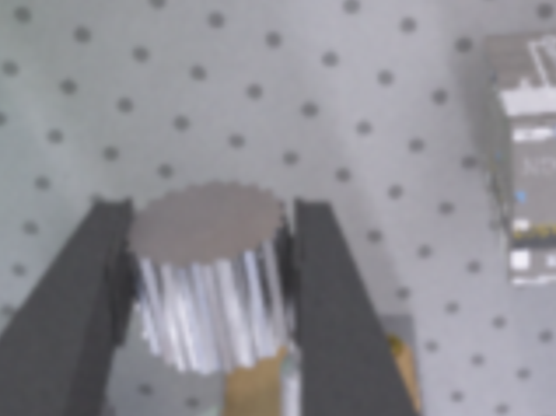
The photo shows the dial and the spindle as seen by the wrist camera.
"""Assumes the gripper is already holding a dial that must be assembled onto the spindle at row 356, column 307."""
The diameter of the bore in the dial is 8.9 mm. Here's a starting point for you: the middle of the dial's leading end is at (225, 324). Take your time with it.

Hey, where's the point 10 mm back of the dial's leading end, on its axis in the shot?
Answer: (213, 269)

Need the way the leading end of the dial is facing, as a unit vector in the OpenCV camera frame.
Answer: [0.12, 0.83, 0.55]

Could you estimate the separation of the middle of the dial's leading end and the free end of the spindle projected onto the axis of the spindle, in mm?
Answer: 6

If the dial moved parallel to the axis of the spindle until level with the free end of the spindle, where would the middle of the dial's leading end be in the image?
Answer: (226, 356)

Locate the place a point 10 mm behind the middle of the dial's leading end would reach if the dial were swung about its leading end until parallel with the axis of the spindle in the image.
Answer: (222, 269)

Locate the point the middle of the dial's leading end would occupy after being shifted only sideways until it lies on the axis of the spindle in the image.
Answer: (307, 325)

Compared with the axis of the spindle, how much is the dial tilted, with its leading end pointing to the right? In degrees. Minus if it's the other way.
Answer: 7

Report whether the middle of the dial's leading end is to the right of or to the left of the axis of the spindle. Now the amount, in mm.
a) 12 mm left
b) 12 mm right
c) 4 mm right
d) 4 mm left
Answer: a

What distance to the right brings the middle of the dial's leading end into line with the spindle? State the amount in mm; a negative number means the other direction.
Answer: 12

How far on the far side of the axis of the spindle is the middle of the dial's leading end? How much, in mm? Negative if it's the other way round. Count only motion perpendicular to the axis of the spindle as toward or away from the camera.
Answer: 1
